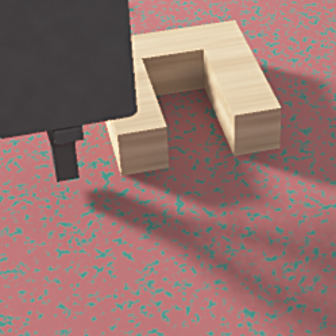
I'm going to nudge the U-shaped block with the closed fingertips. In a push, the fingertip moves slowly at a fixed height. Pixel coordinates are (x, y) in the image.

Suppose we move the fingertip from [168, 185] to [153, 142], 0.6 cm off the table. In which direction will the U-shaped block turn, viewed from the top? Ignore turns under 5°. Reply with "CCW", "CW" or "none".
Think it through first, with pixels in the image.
In the image, it goes mostly up.
The center of mass is at [179, 87]. Projected to the push's height, it's at [180, 96].
The push's line passes left of the center of mass.
Pushing up, left of the center of mass, turns it clockwise.
Answer: CW
